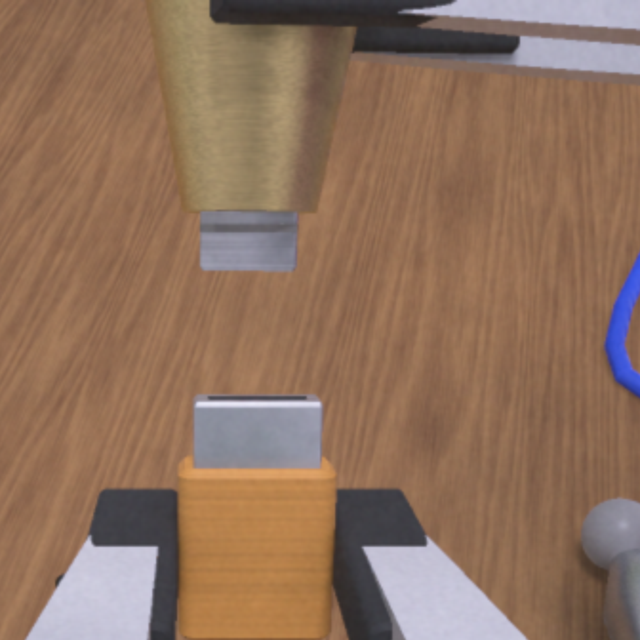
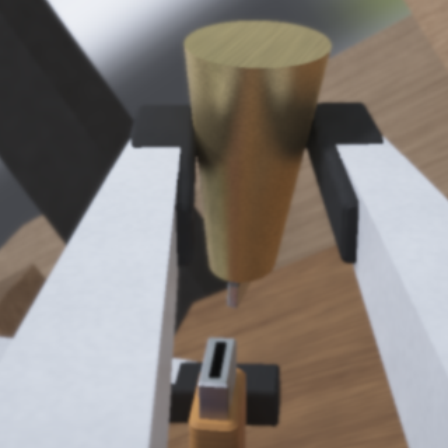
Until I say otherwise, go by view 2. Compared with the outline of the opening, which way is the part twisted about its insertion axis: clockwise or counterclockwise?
It's twisted clockwise.

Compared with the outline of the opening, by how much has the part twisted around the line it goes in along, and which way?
Clockwise, 11°.

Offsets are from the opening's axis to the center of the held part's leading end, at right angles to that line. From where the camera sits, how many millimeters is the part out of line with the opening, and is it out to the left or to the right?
3.6 mm, to the right

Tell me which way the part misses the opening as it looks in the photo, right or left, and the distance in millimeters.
Right, 3.6 millimeters

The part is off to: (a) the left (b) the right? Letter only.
b

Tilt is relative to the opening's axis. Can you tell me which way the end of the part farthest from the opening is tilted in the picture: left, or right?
Right

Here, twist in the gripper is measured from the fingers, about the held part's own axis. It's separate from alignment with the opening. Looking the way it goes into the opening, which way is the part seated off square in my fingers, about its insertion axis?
Clockwise

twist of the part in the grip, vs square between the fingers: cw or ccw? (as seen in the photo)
cw
